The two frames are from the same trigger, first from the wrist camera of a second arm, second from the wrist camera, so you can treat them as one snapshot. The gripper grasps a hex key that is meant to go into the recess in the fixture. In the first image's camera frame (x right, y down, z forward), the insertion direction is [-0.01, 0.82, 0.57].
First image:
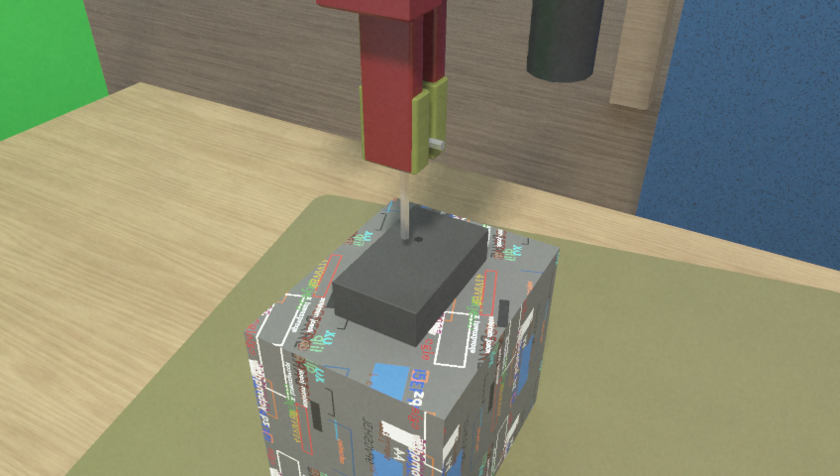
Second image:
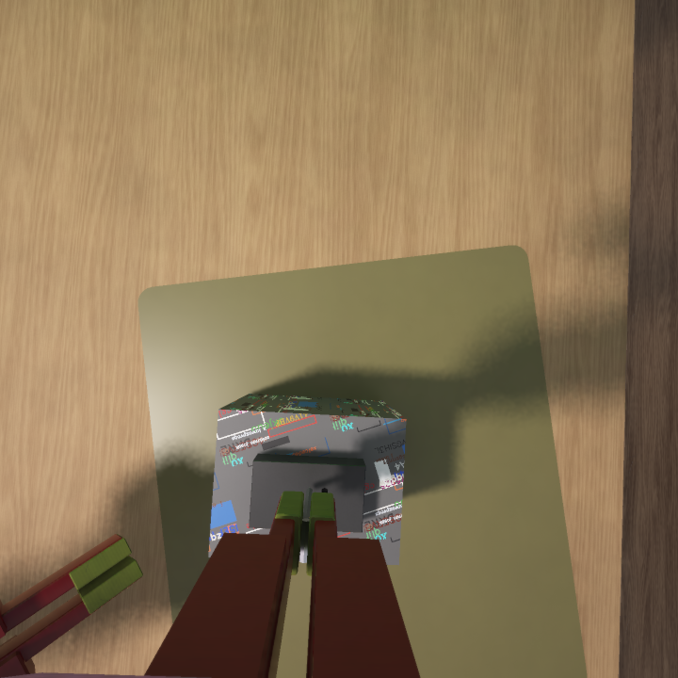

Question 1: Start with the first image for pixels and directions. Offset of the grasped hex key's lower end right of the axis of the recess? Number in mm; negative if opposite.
-5

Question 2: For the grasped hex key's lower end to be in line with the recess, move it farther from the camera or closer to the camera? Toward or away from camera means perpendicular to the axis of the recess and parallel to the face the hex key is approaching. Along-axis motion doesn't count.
farther

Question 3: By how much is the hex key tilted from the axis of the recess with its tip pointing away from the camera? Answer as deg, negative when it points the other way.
0

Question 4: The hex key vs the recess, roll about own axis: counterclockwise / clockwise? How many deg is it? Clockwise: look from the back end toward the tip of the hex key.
Can't tell exactly from this view: probably between 14 deg clockwise and 20 deg counterclockwise. A closer look or another angle would help.
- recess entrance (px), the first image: (418, 239)
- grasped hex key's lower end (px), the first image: (405, 237)
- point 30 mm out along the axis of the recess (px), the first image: (419, 169)
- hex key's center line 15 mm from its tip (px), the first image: (404, 202)
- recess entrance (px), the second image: (324, 491)
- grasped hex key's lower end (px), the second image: (309, 490)
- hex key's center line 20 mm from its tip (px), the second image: (307, 505)
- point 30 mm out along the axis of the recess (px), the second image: (324, 513)
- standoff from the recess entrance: 5 mm
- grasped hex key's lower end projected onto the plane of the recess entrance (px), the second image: (309, 487)
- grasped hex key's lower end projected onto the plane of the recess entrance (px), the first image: (405, 248)
